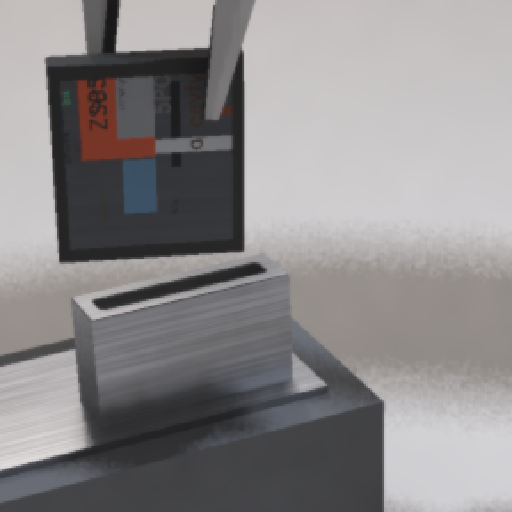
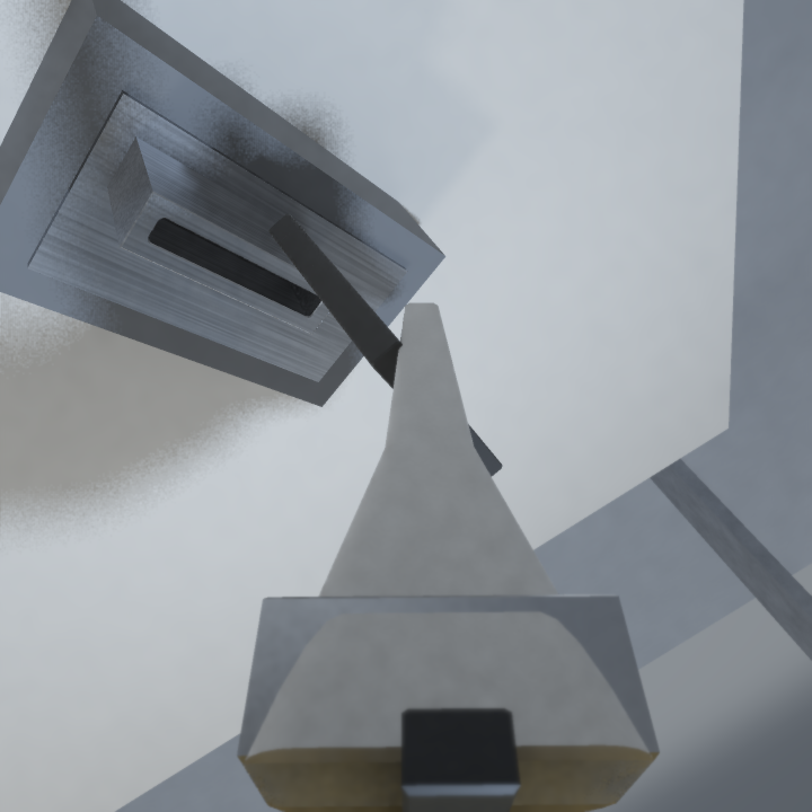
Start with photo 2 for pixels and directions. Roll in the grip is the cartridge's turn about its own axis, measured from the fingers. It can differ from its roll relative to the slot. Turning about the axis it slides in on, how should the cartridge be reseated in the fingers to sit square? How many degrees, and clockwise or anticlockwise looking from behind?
29 degrees clockwise
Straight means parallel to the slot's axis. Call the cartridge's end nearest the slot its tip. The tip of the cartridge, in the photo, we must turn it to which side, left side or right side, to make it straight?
right
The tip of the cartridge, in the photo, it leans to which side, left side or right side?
left
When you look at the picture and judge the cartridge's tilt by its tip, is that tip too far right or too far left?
The tip is too far left.
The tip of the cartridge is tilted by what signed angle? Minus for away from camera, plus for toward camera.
-3°
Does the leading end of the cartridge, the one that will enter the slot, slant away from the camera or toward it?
away
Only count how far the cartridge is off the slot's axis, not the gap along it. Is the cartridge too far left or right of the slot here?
right
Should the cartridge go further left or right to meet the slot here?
left
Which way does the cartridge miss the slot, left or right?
right
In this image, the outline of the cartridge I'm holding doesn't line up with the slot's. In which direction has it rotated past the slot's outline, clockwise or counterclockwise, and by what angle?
Clockwise, 18°.
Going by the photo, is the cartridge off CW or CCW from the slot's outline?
It's off 18° CW.
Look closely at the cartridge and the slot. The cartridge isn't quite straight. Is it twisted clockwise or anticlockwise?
clockwise
